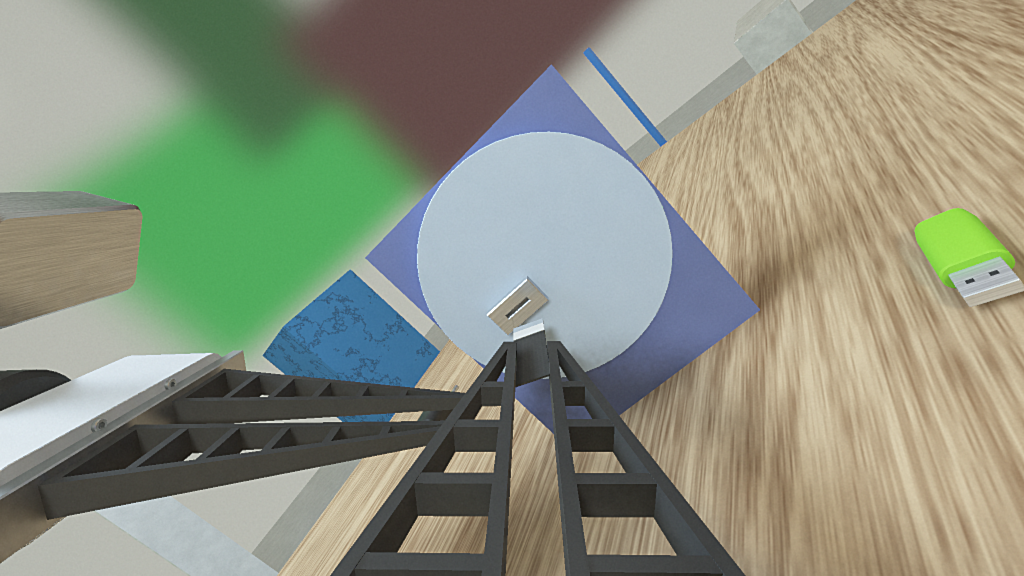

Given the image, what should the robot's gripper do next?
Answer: Turn the held ribbon cable 22° counterclockwise, as seen from its back end. Shift the held ribbon cable 5 mm left and 1 mm farther from the camera. Then push it straight in.

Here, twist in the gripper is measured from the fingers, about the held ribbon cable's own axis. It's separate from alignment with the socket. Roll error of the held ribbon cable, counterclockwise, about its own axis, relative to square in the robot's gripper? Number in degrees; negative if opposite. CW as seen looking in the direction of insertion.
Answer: +20
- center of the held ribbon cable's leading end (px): [528, 324]
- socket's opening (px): [517, 308]
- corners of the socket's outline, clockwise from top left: [505, 316], [526, 297], [529, 300], [508, 318]
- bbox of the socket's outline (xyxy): [505, 297, 529, 318]
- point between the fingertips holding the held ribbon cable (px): [532, 347]
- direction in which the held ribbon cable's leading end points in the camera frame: [0.01, -0.32, 0.95]
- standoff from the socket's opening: 21 mm
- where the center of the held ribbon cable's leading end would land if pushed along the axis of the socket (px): [528, 305]
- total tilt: 2°
